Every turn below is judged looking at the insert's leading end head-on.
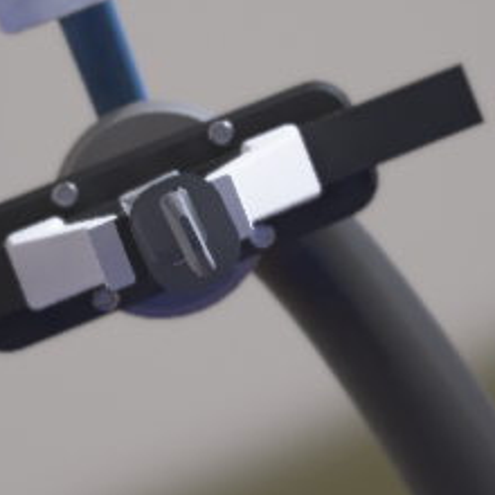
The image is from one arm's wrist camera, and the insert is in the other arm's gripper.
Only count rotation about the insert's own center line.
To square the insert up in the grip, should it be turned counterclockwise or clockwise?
clockwise
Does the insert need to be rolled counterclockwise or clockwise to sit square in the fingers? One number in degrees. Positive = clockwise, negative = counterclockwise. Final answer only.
4
